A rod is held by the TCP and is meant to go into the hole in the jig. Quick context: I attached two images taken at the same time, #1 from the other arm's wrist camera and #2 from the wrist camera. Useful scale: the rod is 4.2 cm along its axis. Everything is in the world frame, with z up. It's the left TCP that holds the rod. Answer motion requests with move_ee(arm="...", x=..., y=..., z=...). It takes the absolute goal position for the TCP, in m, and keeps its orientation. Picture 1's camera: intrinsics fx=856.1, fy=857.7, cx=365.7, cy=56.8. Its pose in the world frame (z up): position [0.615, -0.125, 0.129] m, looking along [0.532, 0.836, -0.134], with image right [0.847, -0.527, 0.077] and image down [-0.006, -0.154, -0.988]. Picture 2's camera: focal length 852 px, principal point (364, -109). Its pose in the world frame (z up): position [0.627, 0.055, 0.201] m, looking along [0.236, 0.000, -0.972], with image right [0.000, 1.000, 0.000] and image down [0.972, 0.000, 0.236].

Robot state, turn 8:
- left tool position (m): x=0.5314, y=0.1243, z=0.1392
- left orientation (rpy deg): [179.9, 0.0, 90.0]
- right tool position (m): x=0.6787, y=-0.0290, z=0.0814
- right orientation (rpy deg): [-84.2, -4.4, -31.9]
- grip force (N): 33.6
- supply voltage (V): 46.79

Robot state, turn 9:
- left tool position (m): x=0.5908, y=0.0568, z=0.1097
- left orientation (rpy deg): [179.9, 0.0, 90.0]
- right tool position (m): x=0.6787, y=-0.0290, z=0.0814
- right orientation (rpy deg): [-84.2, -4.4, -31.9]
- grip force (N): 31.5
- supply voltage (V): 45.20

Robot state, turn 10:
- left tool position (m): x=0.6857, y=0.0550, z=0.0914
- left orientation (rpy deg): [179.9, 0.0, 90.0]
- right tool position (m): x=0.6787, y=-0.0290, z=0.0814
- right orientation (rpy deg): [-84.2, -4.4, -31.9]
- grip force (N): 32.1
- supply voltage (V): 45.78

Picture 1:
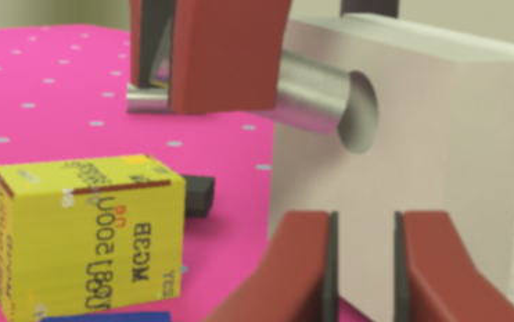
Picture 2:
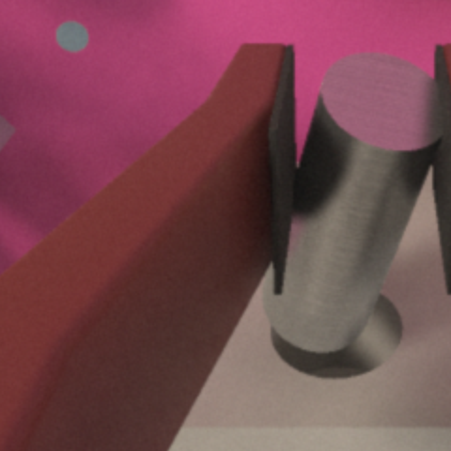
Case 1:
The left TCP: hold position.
move_ee(arm="left", x=0.6857, y=0.0550, z=0.0914)

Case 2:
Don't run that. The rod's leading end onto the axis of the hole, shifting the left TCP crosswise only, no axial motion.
move_ee(arm="left", x=0.6857, y=0.0578, z=0.0882)

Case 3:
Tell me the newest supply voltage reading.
45.78 V
